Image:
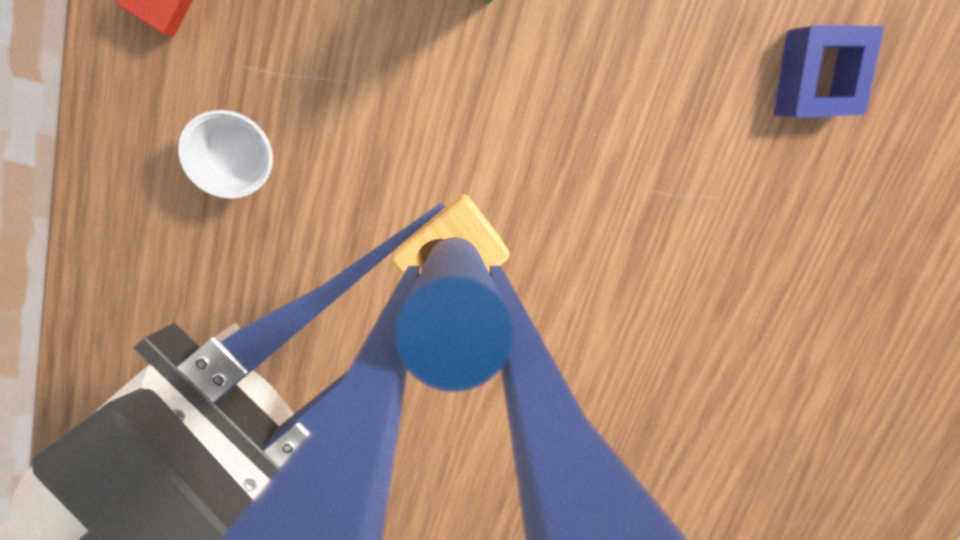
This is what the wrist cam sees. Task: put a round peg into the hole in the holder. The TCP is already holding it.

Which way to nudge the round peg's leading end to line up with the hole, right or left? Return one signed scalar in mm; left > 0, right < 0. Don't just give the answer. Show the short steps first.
Tip at (454, 263), hole at (440, 263)
Gap along the axis ≈ 15.8 mm
Pushed straight in, it lands at (455, 254)
Its miss has a component of 15.2 px right
Scale that way ≈ 3.23 px/mm
Offset = 15.2 / 3.23 = 4.7 mm
So: 4.7

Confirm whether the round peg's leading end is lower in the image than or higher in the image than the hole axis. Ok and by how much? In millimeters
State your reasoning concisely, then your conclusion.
Tip at (454, 263), hole at (440, 263)
Gap along the axis ≈ 15.8 mm
Pushed straight in, it lands at (455, 254)
Its miss has a component of 8.1 px toward the top of the picture
Scale that way ≈ 3.18 px/mm
Offset = 8.1 / 3.18 = 2.5 mm
So: 2.5 mm higher

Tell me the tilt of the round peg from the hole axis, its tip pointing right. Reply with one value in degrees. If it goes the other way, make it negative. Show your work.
Tip at (454, 263)
50 mm back along its center line: (454, 294)
If it were straight, that would be at (451, 310)
The difference has a component of 2.8 px right
At about 5.47 px/mm, that's 2.8 / 5.47 = 0.5 mm
Its back end leans asin(0.5 / 50) = 1° that way, so its tip points left
So: -1

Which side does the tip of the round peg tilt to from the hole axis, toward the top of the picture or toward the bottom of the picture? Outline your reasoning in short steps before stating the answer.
Tip at (454, 263)
50 mm back along its center line: (454, 294)
If it were straight, that would be at (451, 310)
The difference has a component of 16.1 px toward the top of the picture
At about 5.3 px/mm, that's 16.1 / 5.3 = 3.0 mm
Its back end leans asin(3.0 / 50) = 3° that way, so its tip points toward the bottom of the picture
So: down

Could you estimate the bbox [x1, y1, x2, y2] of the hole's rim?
[415, 238, 464, 286]

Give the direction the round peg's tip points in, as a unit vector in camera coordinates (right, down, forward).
[-0.05, -0.13, 0.99]

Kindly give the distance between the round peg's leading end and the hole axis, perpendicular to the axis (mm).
5.3

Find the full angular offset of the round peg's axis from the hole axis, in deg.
4
